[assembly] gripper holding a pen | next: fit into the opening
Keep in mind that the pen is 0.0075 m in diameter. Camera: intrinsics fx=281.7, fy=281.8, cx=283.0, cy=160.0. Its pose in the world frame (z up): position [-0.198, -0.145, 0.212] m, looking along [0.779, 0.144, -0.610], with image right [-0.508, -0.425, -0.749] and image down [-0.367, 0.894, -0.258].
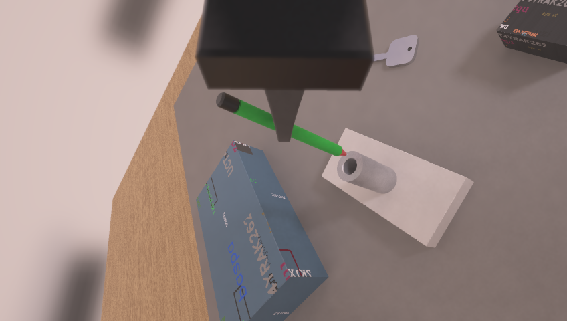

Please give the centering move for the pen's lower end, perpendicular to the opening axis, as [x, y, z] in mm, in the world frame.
[-2.7, 6.1, 0.0]
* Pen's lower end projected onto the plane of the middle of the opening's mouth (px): (350, 156)
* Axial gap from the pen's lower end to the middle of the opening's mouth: 3.3 mm
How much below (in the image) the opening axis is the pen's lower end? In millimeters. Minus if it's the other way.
-6.3
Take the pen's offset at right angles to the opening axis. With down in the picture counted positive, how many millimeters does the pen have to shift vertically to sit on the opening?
6.3 mm
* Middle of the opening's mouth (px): (349, 166)
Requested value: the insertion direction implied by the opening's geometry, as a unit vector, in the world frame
[0.00, 0.00, -1.00]
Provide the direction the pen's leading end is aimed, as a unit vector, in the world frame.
[0.00, 0.00, -1.00]
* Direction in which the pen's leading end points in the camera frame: [0.75, 0.26, 0.61]
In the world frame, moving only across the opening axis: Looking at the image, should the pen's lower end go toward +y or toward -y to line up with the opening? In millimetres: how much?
+y, 6.1 mm
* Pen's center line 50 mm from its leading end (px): (294, 132)
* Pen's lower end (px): (347, 155)
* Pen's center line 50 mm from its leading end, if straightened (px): (295, 132)
